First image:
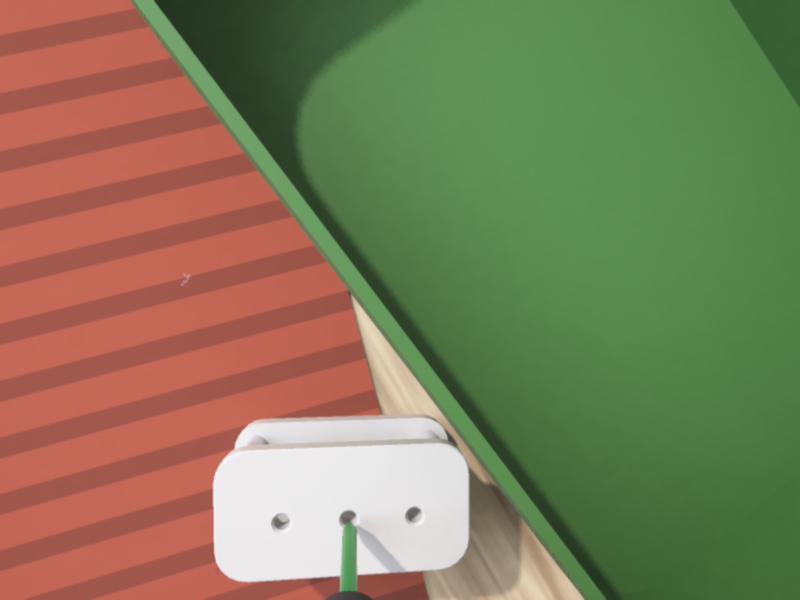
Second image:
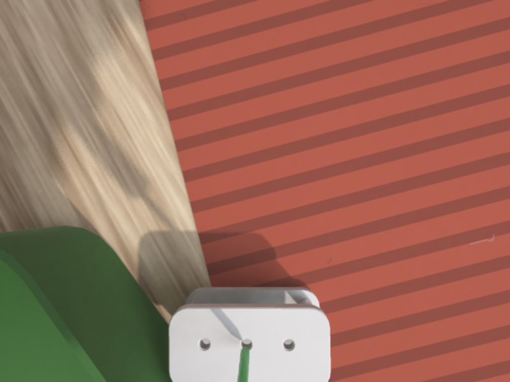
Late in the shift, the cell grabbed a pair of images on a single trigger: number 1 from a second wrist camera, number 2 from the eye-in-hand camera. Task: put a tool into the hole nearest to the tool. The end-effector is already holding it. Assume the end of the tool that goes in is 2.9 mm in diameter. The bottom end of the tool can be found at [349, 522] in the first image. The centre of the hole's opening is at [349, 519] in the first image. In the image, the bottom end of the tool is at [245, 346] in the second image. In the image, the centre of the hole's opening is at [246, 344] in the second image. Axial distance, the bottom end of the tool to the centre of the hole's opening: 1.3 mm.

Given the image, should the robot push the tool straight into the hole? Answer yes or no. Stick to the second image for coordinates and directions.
Yes. It's lined up and straight, so slide it straight in.

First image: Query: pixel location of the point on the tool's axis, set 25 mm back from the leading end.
[348, 586]

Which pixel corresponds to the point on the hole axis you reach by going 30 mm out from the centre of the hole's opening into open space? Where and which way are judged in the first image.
[353, 598]

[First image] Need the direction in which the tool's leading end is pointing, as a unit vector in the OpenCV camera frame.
[-0.08, -0.02, 1.00]

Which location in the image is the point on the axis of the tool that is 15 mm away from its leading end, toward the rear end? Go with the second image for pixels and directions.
[243, 367]

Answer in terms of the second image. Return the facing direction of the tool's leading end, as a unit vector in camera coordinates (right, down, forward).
[0.01, 0.03, 1.00]

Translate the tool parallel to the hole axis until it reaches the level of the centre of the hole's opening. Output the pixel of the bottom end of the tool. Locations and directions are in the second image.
[245, 344]

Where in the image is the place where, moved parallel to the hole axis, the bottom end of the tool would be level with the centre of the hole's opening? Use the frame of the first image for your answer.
[349, 519]
